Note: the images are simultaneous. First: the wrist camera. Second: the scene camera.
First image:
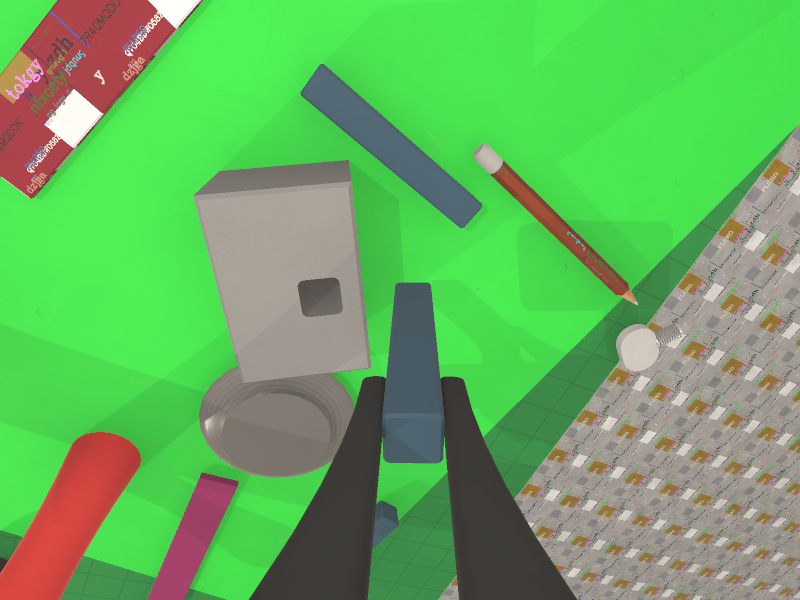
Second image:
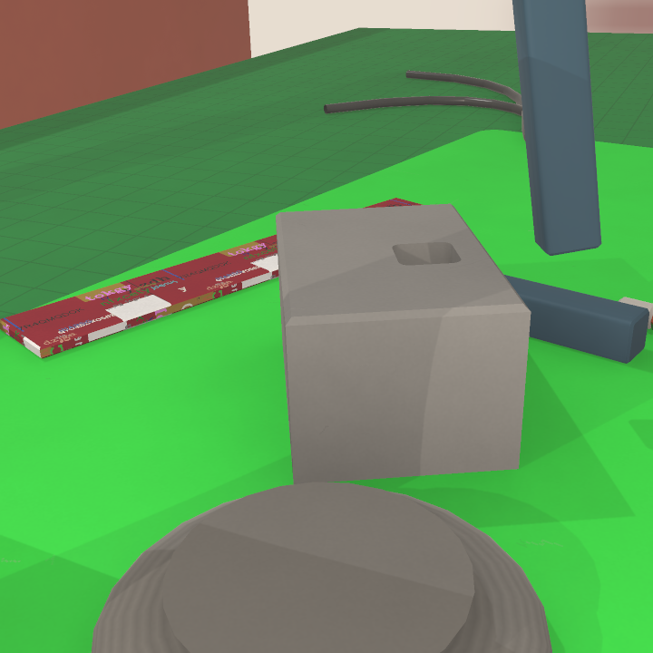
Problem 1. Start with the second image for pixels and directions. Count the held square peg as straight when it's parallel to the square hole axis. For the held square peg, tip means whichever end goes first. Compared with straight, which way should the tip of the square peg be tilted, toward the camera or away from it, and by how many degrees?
Away from the camera, 2°

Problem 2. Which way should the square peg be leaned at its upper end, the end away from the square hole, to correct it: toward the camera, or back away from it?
Toward the camera

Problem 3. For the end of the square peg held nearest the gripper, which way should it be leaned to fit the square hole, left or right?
right

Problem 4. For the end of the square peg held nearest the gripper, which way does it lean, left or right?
left

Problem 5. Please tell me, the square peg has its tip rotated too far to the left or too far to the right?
Too far to the right.

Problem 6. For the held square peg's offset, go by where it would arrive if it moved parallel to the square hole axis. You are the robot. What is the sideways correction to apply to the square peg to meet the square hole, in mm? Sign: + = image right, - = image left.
-33 mm

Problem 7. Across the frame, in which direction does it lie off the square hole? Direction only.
right

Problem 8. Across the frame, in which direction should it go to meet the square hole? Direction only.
left
